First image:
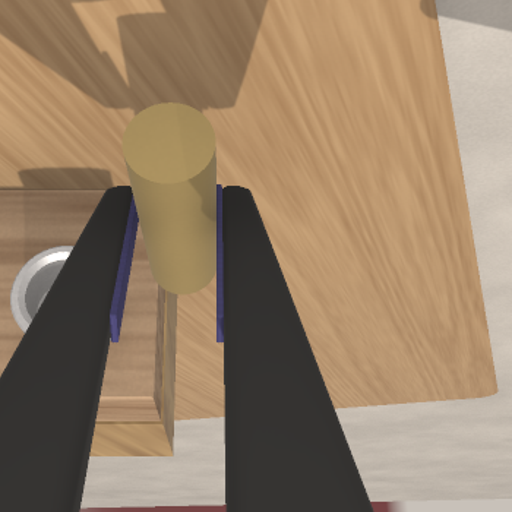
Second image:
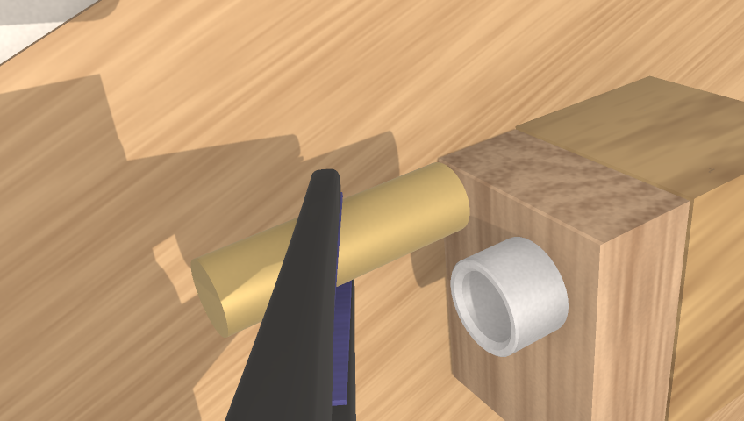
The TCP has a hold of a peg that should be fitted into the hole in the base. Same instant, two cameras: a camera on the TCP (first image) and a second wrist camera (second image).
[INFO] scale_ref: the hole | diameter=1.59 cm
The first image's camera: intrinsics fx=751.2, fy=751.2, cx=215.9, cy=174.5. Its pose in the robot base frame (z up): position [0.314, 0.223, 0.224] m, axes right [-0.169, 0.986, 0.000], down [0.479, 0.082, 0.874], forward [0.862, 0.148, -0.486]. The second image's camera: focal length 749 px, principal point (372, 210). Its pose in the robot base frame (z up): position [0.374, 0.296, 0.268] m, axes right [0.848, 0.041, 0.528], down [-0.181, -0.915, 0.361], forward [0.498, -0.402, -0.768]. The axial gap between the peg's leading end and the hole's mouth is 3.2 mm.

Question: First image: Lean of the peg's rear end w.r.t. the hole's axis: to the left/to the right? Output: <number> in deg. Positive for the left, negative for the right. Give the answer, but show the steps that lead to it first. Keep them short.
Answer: Tip at (183, 262)
30 mm back along its center line: (176, 199)
If it were straight, that would be at (177, 195)
The difference has a component of 2.3 px to the left
At about 5.78 px/mm, that's 2.3 / 5.78 = 0.4 mm
Its rear end leans asin(0.4 / 30) = 1° that way, so its tip points to the right
Answer: 1
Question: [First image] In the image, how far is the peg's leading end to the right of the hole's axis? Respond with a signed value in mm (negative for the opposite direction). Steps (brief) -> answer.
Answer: Tip at (183, 262), hole at (62, 292)
Gap along the axis ≈ 3.2 mm
Pushed straight in, it lands at (184, 268)
Its miss has a component of 124.2 px to the right
Scale that way ≈ 4.83 px/mm
Offset = 124.2 / 4.83 = 25.7 mm
Answer: 25.7
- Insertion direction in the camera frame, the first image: [0.00, 0.49, 0.87]
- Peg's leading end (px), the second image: (446, 196)
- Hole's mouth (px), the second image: (481, 309)
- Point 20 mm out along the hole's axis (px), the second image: (401, 349)
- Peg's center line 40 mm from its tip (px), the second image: (260, 276)
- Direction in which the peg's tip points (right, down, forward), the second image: [0.83, -0.35, 0.44]
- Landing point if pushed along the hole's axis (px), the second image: (459, 191)
